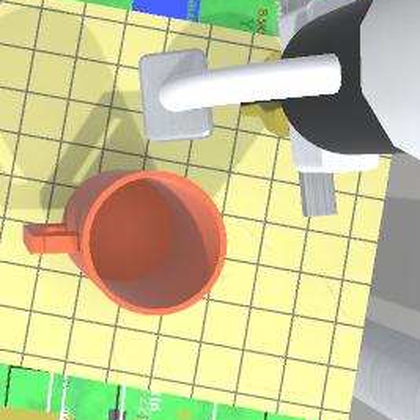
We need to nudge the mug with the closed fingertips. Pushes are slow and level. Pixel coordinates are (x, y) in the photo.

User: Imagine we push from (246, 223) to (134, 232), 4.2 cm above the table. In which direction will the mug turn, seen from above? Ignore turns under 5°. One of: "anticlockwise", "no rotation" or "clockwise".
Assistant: no rotation
